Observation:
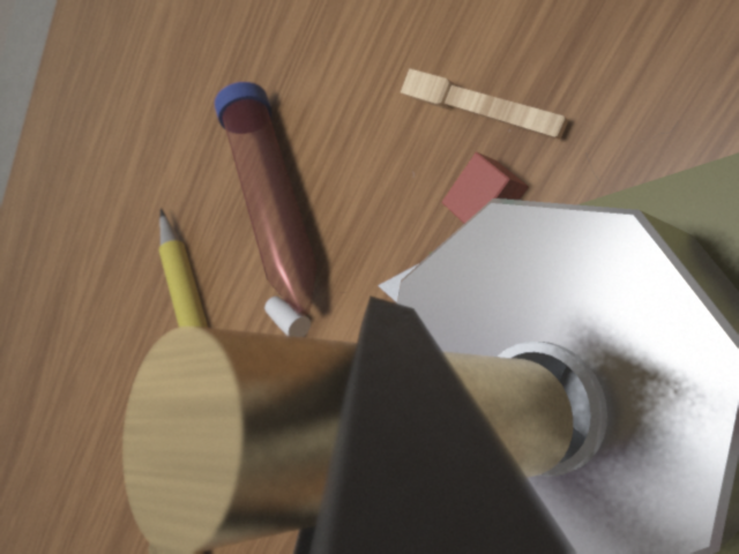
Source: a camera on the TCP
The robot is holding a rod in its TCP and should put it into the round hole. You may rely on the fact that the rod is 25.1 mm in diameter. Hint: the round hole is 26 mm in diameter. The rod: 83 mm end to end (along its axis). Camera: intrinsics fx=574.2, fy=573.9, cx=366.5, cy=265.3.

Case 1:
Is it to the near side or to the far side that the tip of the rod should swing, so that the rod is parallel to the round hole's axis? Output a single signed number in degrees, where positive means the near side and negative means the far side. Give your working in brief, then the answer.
If it were straight, the rod would be seen about 30° from end-on
It's seen about 27° from end-on
Its back end leans 30 - 27 = 3° to the near side, so its tip points to the far side
Answer: 3
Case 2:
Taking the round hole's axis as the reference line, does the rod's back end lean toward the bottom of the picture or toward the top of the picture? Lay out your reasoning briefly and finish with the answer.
Tip at (517, 416)
50 mm back along its center line: (365, 425)
If it were straight, that would be at (358, 446)
The difference has a component of 19.6 px toward the top of the picture
At about 6.65 px/mm, that's 19.6 / 6.65 = 2.9 mm
Its back end leans asin(2.9 / 50) = 3° that way, so its tip points toward the bottom of the picture
Answer: up
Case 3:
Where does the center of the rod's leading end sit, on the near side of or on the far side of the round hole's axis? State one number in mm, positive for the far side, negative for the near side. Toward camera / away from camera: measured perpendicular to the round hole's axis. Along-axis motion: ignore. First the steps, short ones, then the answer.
Tip at (517, 416), round hole at (535, 407)
Gap along the axis ≈ 10.3 mm
Pushed straight in, it lands at (539, 412)
Its miss has a component of 2.8 px to the near side
Scale that way ≈ 3.89 px/mm
Offset = 2.8 / 3.89 = 0.7 mm
Answer: -0.7
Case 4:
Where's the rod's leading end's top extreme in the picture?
(505, 360)
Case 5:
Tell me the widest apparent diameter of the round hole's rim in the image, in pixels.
117 px
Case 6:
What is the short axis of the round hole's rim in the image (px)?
100 px
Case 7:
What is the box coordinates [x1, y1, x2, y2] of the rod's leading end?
[468, 359, 573, 476]
